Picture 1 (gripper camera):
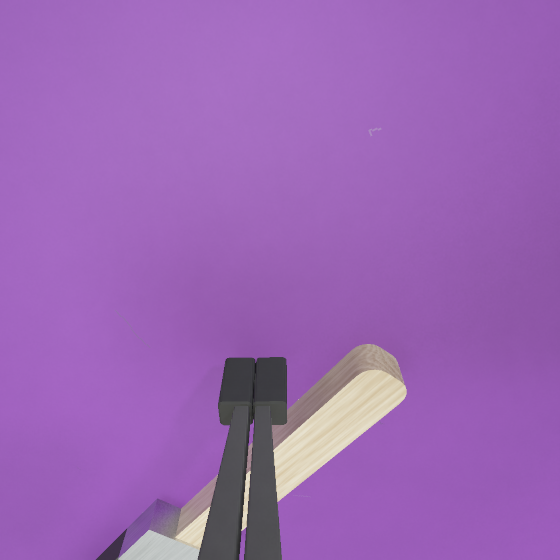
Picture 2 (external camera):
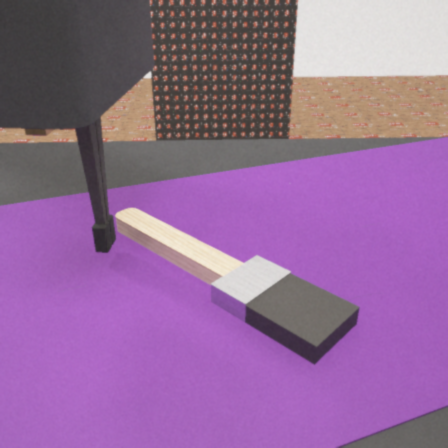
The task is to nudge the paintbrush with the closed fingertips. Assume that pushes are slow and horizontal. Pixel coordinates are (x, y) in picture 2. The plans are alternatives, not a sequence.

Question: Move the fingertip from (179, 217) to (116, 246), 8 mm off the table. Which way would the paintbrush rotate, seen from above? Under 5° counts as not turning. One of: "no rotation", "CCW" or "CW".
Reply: CCW

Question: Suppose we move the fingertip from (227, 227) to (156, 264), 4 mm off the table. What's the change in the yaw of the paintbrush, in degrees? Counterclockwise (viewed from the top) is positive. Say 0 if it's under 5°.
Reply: 24

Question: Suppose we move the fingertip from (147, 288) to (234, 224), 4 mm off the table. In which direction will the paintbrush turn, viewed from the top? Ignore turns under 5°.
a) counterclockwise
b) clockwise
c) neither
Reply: b

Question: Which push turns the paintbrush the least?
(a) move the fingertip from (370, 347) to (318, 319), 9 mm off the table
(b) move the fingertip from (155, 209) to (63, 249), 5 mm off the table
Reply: (a)

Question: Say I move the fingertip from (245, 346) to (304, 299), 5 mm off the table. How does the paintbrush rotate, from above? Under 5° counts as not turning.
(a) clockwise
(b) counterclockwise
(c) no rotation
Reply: b

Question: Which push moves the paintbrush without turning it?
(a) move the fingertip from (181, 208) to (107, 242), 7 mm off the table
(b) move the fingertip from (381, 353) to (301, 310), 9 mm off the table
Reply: (b)

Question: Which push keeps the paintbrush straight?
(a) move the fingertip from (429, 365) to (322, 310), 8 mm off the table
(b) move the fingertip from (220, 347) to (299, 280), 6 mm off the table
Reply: (a)
